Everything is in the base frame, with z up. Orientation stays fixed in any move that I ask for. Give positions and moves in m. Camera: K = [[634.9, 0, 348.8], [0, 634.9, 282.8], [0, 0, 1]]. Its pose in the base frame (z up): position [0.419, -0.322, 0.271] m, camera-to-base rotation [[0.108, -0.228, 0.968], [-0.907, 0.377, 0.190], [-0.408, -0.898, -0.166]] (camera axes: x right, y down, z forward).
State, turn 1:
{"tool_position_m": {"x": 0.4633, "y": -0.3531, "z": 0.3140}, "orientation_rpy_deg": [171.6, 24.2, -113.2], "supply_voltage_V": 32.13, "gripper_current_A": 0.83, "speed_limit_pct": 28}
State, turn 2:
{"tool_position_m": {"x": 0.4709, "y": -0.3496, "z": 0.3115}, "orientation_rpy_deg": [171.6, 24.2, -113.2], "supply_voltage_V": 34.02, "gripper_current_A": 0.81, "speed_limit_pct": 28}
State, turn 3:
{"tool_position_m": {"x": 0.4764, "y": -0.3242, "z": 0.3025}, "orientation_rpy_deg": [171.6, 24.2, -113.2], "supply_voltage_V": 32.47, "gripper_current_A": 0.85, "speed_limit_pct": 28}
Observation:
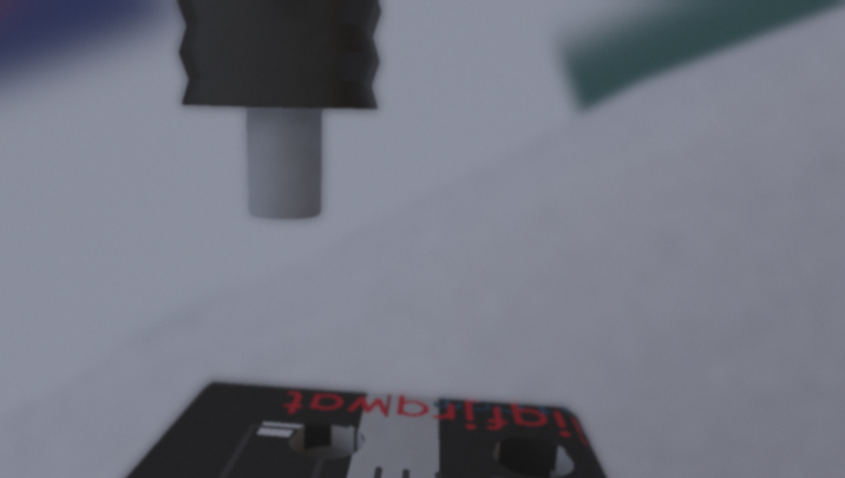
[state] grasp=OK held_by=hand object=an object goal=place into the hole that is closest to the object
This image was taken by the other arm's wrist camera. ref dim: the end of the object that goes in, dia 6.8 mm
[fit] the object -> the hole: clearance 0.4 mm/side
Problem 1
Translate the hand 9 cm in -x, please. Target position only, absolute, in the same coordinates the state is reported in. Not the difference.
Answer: {"x": 0.3864, "y": -0.3242, "z": 0.3025}
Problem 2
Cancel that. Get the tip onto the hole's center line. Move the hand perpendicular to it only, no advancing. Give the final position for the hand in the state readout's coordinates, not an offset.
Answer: {"x": 0.4770, "y": -0.3278, "z": 0.3008}
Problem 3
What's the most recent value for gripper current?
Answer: 0.85 A
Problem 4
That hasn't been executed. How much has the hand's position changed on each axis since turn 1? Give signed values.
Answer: {"x": 0.0131, "y": 0.0289, "z": -0.0115}
